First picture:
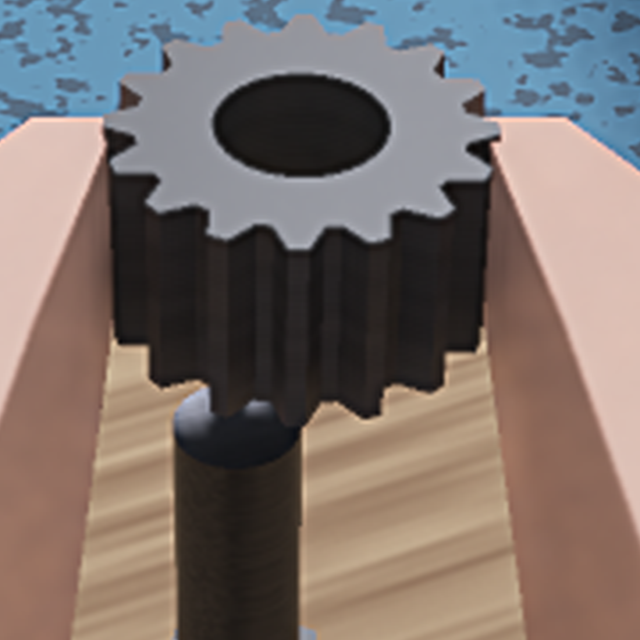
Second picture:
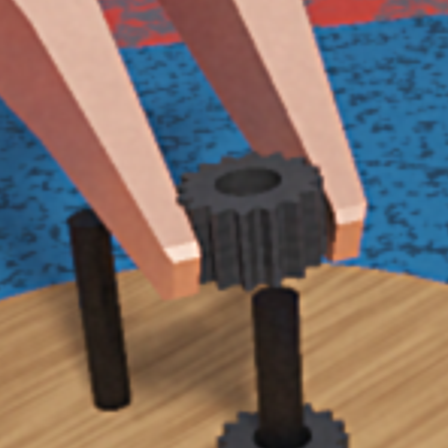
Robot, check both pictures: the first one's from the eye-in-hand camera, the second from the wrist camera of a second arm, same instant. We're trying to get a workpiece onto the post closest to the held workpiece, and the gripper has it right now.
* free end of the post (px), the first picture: (236, 424)
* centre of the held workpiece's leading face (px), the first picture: (298, 296)
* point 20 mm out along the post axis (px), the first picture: (234, 185)
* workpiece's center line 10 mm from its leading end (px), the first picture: (300, 175)
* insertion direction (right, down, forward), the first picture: [0.00, 0.88, 0.47]
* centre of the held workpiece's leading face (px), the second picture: (253, 257)
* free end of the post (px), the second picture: (275, 296)
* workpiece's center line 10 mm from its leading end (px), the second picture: (249, 204)
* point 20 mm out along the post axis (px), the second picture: (269, 194)
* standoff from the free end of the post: 9.7 mm
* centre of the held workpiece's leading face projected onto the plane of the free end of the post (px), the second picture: (256, 305)
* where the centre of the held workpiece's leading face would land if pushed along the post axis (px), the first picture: (297, 409)

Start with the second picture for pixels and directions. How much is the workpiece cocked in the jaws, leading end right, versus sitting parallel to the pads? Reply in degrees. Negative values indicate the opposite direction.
1

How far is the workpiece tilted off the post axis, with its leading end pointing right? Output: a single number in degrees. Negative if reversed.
1

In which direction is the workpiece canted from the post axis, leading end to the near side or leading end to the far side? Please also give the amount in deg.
1° to the near side

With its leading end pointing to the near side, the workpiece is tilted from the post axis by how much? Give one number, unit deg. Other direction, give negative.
1

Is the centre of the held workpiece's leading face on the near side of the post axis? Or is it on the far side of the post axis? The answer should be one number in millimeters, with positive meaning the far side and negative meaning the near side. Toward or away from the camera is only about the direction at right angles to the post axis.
-2.9
